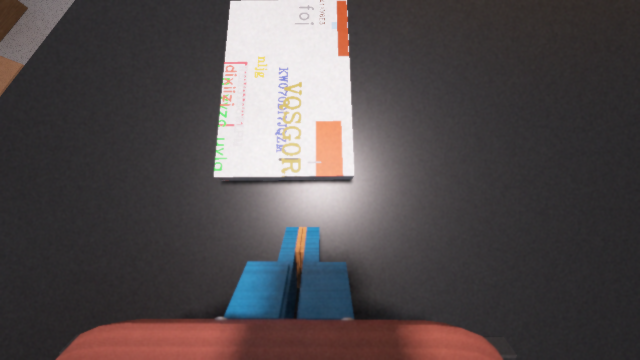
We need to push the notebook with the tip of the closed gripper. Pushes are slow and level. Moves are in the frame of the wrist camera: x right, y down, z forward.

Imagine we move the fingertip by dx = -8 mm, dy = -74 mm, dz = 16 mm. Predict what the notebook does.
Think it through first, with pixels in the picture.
The push goes from [303, 244] to [292, 120].
In the picture, it goes mostly up.
The center of mass is at [287, 85].
The push's line passes through the center of mass.
Pushing up, through the center of mass, slides it with almost no turn.
Answer: It slides along with almost no turn.

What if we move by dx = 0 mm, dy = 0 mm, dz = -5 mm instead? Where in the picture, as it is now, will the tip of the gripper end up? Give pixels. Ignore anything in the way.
[302, 247]

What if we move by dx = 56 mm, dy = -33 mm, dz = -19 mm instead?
[418, 186]

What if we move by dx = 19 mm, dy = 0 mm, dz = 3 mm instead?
[336, 242]

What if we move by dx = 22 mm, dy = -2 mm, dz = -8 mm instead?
[344, 244]
